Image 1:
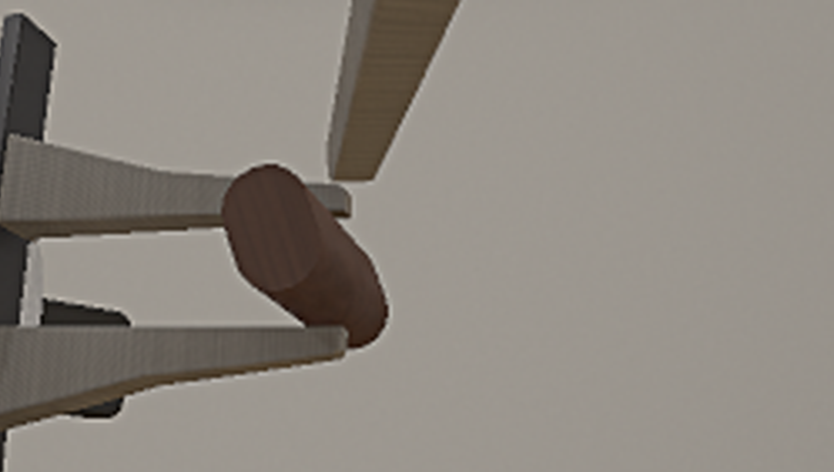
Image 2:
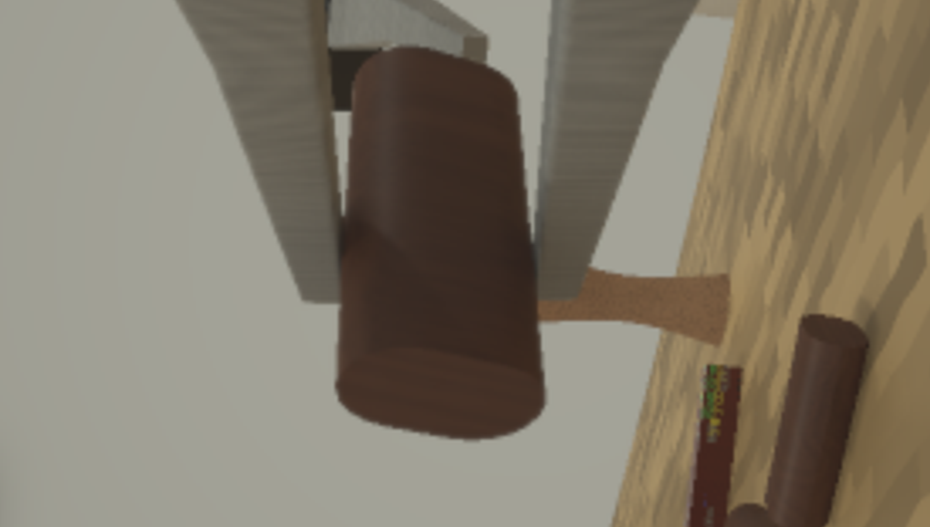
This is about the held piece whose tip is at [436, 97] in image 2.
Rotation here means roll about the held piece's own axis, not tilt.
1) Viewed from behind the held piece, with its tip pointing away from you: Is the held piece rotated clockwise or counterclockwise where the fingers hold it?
clockwise
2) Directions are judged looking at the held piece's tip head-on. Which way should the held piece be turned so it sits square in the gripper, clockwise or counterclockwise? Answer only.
clockwise
